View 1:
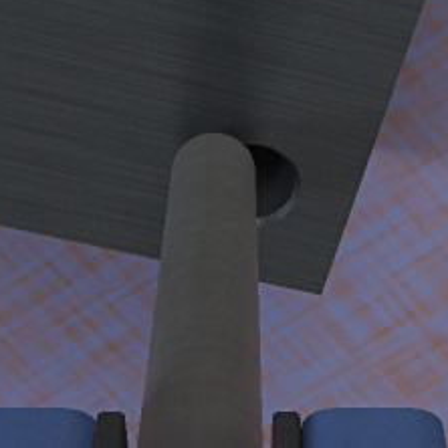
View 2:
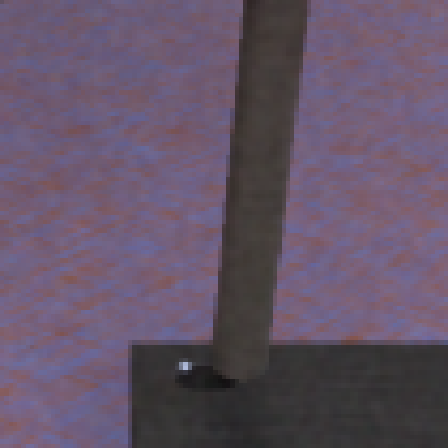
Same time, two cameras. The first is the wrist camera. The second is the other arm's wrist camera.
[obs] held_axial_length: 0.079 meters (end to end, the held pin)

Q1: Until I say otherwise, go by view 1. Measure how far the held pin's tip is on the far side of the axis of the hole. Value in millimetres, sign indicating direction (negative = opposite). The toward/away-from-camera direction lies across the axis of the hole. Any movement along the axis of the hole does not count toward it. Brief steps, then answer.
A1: View 1: tip at (213, 170), hole at (250, 185)
View 2: tip at (238, 365), hole at (206, 375)
Let g be the gap along the axis, d the offset away from view 1's camera, and s the offset to the right in view 1
s ≈ -3.8 mm
In view 1 it looks -1.3 mm out along the axis: 0.57 g + 0.82 d + 0.02 s = -1.3
In view 2 it looks 1.5 mm out along the axis: 0.9 g + 0.41 d - 0.11 s = 1.5
Solving: g = 2.8 mm, d = -3.4 mm
Answer: -3.4
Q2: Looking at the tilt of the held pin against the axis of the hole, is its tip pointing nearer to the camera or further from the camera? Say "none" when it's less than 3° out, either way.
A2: Further
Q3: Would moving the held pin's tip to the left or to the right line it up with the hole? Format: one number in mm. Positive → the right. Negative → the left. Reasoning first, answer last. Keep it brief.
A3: Tip at (213, 170), hole at (250, 185)
Gap along the axis ≈ 2.8 mm
Pushed straight in, it lands at (215, 154)
Its miss has a component of 37.5 px to the left
Scale that way ≈ 9.93 px/mm
Offset = 37.5 / 9.93 = 3.8 mm
Answer: 3.8
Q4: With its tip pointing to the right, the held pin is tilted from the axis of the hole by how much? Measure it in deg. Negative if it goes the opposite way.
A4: -1
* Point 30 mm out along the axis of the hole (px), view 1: (240, 390)
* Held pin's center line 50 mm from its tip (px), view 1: (202, 411)
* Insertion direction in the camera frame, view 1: [-0.03, -0.43, 0.90]
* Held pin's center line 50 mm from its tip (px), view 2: (270, 62)
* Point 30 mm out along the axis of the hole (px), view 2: (211, 177)
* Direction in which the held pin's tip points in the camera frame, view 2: [-0.13, 0.75, 0.65]
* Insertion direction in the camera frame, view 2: [-0.06, 0.90, 0.43]
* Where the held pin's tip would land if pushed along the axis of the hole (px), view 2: (238, 383)
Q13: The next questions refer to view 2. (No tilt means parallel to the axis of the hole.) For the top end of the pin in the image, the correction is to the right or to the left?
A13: left
